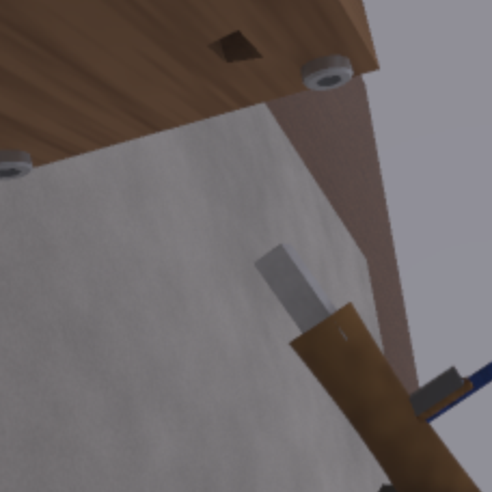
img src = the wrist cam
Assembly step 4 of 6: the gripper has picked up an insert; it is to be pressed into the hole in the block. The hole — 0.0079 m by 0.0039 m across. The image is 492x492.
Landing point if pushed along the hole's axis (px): [220, 50]
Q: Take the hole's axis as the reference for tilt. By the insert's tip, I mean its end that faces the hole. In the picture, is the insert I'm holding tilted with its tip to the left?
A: Yes
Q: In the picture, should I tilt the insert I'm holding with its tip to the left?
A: No
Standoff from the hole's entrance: 21.9 mm
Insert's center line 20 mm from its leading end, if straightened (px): [318, 439]
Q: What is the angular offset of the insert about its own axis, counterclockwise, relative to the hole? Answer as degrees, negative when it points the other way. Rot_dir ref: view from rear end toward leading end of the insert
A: -5.2
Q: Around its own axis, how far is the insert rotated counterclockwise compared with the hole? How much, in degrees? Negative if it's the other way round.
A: -5.2
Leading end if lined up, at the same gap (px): [284, 250]
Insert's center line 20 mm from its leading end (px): [380, 409]
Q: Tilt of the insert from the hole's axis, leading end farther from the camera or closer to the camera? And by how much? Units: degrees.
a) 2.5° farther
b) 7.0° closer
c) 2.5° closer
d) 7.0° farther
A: b
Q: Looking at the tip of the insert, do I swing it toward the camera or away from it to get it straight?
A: Away
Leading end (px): [271, 253]
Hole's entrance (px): [234, 49]
